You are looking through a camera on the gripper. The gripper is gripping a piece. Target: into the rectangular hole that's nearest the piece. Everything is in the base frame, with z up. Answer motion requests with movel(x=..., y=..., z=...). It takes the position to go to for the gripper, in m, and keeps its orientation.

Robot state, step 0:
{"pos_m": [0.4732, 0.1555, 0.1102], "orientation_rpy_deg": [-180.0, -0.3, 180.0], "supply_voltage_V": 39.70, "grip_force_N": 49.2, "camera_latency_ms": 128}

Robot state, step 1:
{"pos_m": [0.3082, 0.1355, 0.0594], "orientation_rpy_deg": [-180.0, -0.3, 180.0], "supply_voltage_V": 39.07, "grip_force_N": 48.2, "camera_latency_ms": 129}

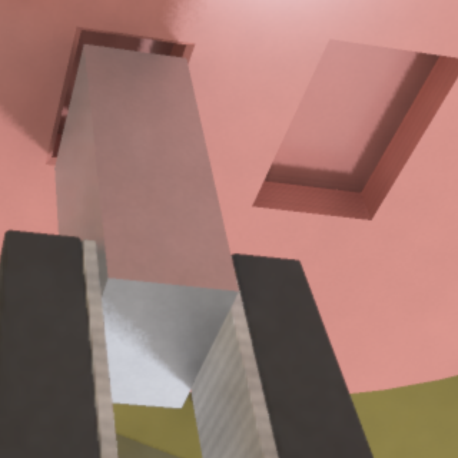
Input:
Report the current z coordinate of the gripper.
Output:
0.0594 m
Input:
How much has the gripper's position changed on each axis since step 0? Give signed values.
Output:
[-0.1650, -0.0200, -0.0508]
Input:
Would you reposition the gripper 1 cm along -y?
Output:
movel(x=0.3082, y=0.1255, z=0.0594)
